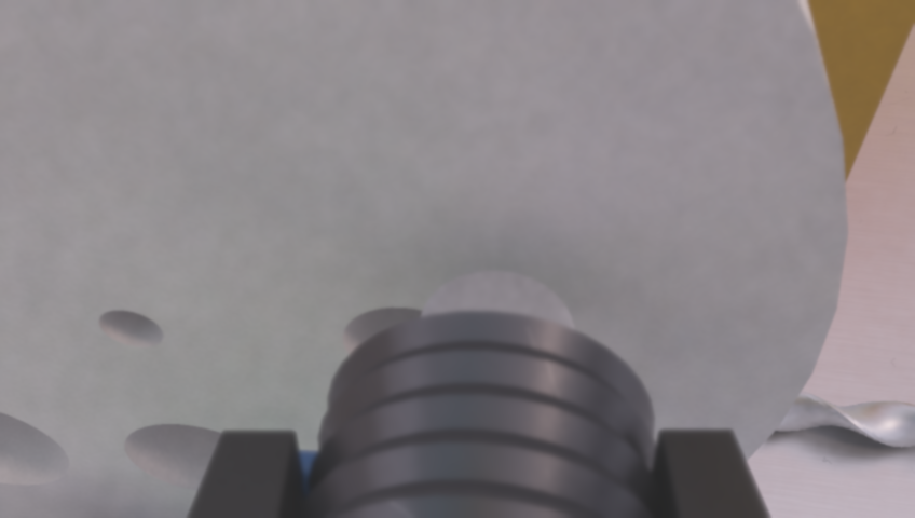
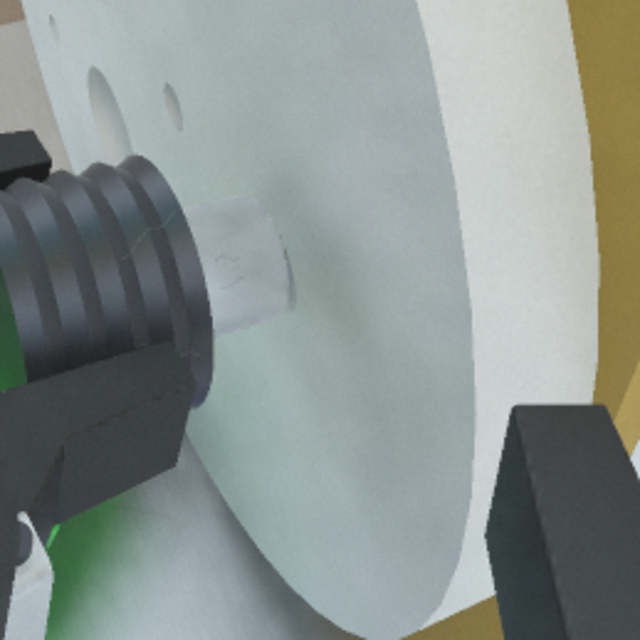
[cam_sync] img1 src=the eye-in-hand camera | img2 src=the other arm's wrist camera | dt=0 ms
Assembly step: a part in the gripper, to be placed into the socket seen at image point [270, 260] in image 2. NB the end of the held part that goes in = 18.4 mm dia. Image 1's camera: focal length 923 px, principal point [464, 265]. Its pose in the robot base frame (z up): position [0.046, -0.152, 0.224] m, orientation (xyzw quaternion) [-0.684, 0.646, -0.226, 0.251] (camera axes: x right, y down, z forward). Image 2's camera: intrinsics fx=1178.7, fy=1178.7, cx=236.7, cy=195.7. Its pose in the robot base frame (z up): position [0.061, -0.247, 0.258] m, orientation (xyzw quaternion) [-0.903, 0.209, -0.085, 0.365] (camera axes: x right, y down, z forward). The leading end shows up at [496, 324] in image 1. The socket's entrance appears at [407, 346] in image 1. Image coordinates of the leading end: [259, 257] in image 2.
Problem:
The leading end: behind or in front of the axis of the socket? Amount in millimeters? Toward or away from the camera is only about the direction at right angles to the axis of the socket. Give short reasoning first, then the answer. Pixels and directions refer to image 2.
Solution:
Image 2: leading end at [259, 257], socket at [270, 260]
Image 1: leading end at [496, 324], socket at [407, 346]
Let g be the gap along the axis, d the offset away from image 2's camera, and s the offset downward in image 2
s ≈ -1.0 mm
In image 2 it looks 1.3 mm out along the axis: 0.95 g + 0.3 d = 1.3
In image 1 it looks 10.3 mm across the axis (right is positive): -0.49 d + 0.87 s = 10.3
Solving: g = 8.6 mm, d = -22.8 mm
Final answer: In front, 22.8 mm

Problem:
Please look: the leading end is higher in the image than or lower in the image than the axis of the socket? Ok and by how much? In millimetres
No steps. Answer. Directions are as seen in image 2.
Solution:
Higher, 1.0 mm

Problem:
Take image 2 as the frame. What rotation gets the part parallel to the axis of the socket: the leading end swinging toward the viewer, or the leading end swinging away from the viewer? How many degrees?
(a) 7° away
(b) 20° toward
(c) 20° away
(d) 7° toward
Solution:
d

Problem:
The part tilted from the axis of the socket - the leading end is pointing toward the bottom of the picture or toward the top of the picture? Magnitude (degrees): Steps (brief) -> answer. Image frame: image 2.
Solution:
Leading end at [259, 257]
30 mm back along its center line: [54, 308]
If it were straight, that would be at [55, 328]
The difference has a component of 18.7 px toward the top of the picture
At about 7.58 px/mm, that's 18.7 / 7.58 = 2.5 mm
Its rear end leans asin(2.5 / 30) = 5° that way, so its leading end points toward the bottom of the picture
Final answer: Down, 5°
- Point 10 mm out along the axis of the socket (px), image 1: [398, 407]
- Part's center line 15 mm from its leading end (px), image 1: [489, 423]
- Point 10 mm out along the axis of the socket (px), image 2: [213, 280]
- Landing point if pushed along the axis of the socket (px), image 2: [313, 238]
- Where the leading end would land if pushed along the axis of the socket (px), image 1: [501, 269]
